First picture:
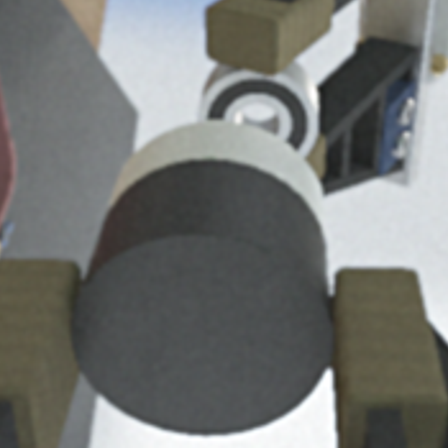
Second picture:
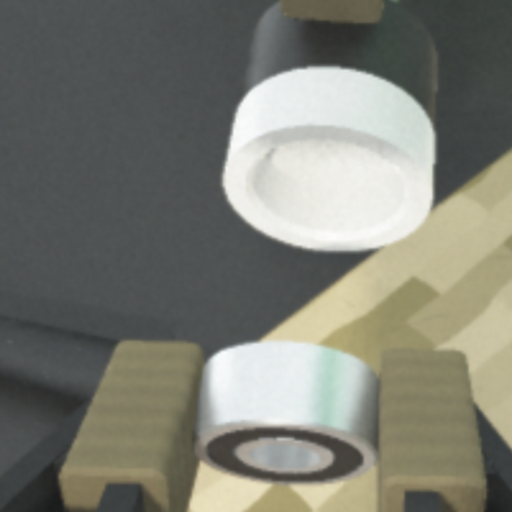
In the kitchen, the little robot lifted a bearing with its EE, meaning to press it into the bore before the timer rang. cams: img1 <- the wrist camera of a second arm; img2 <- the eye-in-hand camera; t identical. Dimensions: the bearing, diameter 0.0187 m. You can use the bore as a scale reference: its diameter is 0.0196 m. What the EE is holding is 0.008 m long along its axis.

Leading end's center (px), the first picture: (257, 124)
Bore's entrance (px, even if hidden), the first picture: (218, 215)
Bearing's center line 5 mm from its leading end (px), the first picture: (258, 109)
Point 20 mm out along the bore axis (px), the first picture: (228, 141)
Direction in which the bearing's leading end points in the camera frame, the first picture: [0.00, 0.50, -0.86]
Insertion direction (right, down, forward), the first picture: [0.00, 0.47, -0.88]
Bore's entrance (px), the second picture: (328, 194)
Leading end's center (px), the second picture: (292, 382)
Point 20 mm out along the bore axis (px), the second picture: (311, 333)
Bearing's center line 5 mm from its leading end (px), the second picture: (287, 427)
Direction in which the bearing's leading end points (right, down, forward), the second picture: [0.04, -0.83, 0.55]
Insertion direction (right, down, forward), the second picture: [0.07, -0.83, 0.55]
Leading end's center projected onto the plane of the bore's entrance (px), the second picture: (318, 174)
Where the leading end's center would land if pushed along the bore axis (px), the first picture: (250, 223)
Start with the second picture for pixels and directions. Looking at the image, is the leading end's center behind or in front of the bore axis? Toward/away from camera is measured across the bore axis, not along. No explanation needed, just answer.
In front
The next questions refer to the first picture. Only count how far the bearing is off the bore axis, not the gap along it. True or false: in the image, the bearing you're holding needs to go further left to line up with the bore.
True
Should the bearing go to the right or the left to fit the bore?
It should go to the left.
